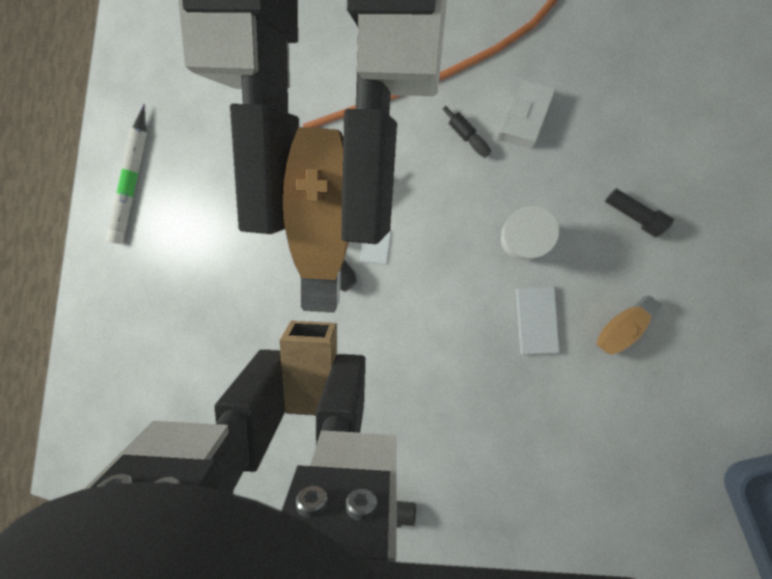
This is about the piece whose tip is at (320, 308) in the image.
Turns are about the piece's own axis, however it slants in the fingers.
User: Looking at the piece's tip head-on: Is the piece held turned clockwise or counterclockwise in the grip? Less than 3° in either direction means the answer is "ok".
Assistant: Clockwise
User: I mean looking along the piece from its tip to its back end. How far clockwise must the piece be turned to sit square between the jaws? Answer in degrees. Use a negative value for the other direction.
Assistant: -9
